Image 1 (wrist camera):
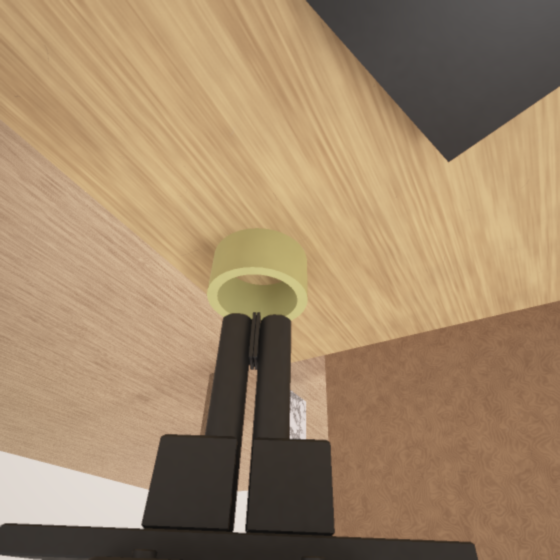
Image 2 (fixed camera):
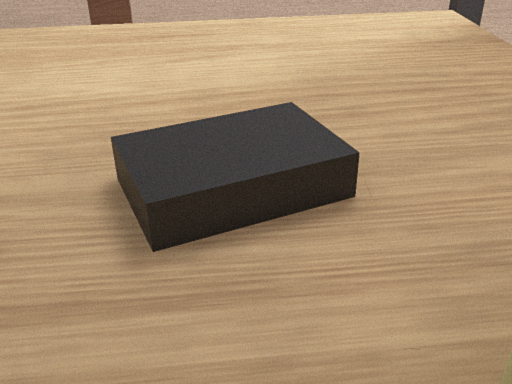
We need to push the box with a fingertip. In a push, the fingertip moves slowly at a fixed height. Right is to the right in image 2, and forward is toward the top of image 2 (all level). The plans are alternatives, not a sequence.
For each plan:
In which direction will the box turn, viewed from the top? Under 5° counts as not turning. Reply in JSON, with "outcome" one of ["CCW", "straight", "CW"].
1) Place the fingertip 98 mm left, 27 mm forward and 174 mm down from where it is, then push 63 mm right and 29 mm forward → {"outcome": "CCW"}
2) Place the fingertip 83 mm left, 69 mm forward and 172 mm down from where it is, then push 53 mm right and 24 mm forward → {"outcome": "straight"}
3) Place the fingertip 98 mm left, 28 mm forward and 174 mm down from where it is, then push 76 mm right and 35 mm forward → {"outcome": "CCW"}
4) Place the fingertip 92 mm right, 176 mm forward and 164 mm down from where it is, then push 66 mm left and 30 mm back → {"outcome": "CCW"}
